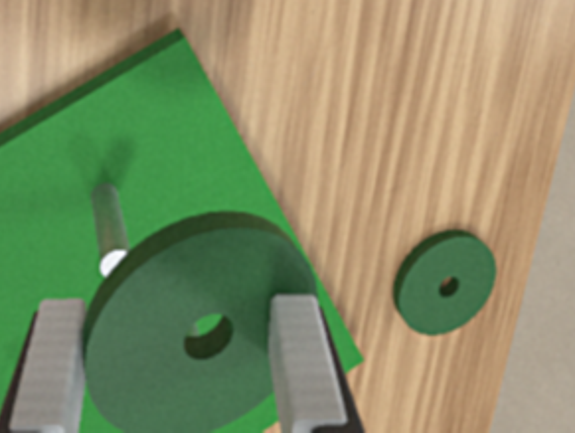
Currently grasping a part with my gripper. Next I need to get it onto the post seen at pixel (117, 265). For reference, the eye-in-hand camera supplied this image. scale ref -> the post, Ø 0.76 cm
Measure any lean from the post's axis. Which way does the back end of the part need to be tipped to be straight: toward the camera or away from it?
The back end needs to be tipped toward the camera.
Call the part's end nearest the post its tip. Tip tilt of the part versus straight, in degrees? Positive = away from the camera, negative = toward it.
-2.2°
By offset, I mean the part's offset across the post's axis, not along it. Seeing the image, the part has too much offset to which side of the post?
The right
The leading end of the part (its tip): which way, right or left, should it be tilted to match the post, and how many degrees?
Right, 3.2°
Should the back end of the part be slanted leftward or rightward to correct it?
It should be slanted leftward.
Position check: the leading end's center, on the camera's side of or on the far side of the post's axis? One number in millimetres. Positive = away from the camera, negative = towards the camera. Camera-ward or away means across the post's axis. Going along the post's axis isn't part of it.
-15.4
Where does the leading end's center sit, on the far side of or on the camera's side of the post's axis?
camera's side
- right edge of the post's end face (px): (132, 259)
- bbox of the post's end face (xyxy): [101, 250, 132, 278]
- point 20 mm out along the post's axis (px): (129, 332)
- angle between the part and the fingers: 17.6°
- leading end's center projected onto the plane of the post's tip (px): (157, 192)
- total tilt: 3.9°
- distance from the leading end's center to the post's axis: 20.4 mm
